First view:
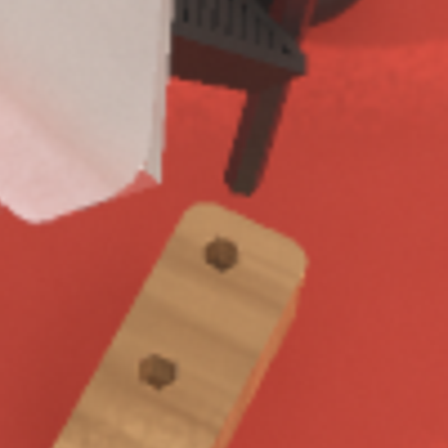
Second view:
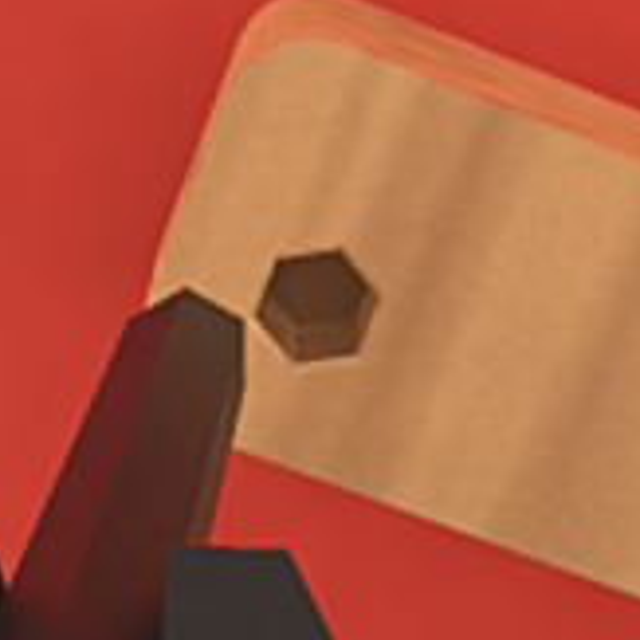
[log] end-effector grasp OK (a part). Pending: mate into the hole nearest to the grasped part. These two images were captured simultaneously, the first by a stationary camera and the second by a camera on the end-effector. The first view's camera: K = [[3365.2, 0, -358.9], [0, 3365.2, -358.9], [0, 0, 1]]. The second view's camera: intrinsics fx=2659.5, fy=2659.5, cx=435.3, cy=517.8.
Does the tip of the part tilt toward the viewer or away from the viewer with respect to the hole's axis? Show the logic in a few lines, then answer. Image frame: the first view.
Tip at (241, 182)
50 mm back along its center line: (287, 26)
If it were straight, that would be at (271, 30)
The difference has a component of 7.3 px away from the viewer
At about 4.68 px/mm, that's 7.3 / 4.68 = 1.6 mm
Its tail end leans asin(1.6 / 50) = 2° that way, so its tip points toward the viewer
Final answer: toward
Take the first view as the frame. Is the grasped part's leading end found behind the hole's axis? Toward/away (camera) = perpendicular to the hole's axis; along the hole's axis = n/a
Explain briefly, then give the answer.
The first view: tip at (241, 182), hole at (221, 253)
The second view: tip at (188, 350), hole at (316, 309)
Let g be the gap along the axis, d the offset away from the first view's camera, and s the offset to the right in the first view
s ≈ 1.1 mm
In the first view it looks 13.4 mm out along the axis: 0.52 g + 0.85 d = 13.4
In the second view it looks -6.7 mm across the axis (right is positive): -1.0 d + 0.08 s = -6.7
Solving: g = 14.7 mm, d = 6.8 mm
Final answer: yes
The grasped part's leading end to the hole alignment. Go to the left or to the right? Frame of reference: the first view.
left
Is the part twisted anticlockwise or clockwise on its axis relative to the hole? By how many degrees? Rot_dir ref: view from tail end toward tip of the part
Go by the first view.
22° anticlockwise
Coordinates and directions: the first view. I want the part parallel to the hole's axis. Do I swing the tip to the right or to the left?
right
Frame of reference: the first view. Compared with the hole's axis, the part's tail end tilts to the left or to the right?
right
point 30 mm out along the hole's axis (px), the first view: (238, 167)
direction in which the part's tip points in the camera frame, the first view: [-0.03, 0.67, 0.74]
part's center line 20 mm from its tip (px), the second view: (153, 453)
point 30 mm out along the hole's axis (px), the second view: (311, 480)
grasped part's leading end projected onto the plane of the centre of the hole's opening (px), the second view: (201, 278)
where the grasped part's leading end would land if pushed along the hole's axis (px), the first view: (233, 224)
